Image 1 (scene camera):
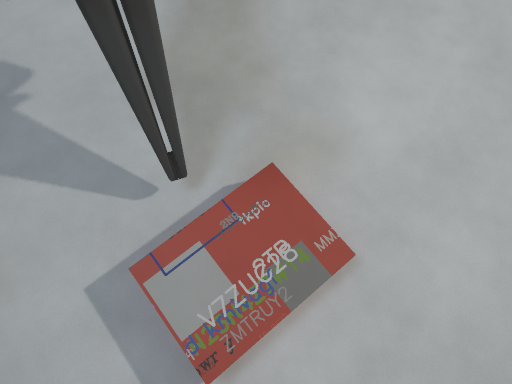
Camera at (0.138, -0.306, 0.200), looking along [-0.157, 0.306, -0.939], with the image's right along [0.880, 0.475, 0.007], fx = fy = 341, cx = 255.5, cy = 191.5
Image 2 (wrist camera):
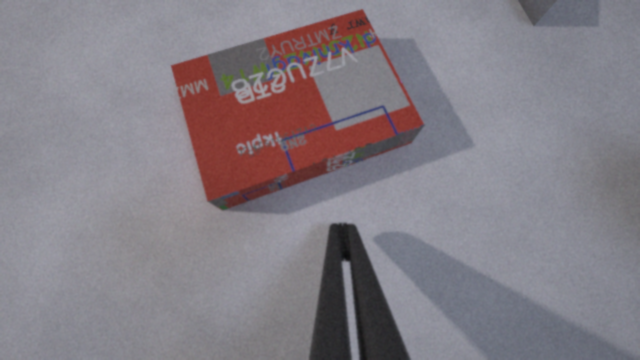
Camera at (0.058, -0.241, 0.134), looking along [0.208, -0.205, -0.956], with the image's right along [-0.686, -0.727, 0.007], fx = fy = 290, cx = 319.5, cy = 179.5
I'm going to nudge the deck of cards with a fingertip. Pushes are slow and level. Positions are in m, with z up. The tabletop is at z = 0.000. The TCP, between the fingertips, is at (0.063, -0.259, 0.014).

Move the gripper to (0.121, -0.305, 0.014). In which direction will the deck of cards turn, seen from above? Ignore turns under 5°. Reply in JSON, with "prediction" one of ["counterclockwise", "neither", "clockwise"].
{"prediction": "counterclockwise"}

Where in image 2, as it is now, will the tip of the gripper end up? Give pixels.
(325, 75)

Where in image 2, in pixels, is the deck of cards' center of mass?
(295, 105)

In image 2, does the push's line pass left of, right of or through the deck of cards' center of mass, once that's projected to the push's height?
Right of it

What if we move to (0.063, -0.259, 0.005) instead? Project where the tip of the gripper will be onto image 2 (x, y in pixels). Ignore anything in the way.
(340, 230)

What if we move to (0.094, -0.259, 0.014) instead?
(292, 176)
